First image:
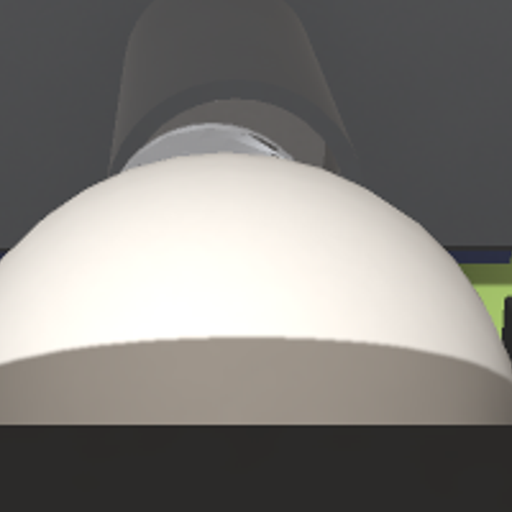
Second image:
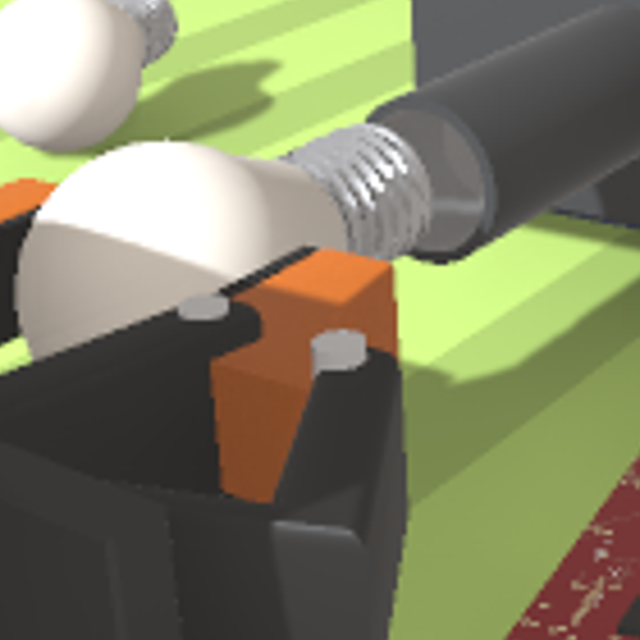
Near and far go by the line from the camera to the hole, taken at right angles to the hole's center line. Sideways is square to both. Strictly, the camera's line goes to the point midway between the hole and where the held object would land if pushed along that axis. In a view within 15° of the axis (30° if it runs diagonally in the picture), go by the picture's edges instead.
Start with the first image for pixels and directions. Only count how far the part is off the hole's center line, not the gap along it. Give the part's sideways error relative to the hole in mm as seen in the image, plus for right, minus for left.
-2.0 mm

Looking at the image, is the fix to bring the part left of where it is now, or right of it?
The fix is to bring it right.

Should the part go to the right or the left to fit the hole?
It should go to the right.

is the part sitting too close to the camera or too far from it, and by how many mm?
too close to the camera, 0.8 mm

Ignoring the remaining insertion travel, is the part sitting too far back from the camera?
No.
